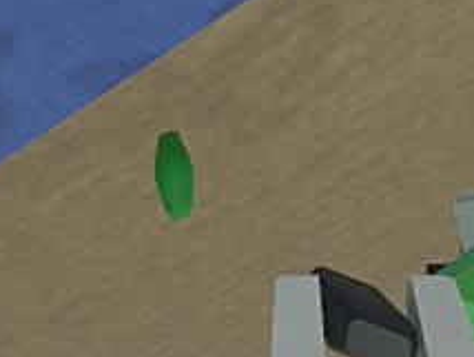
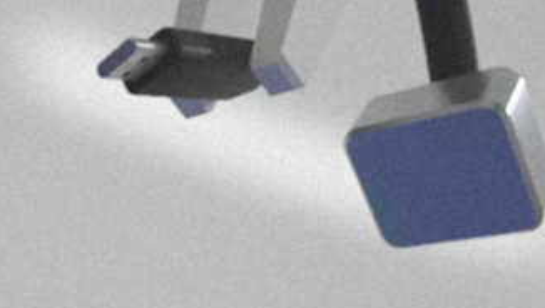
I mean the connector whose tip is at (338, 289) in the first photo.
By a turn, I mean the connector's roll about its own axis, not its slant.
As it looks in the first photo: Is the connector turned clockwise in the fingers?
yes
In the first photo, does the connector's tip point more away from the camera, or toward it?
away
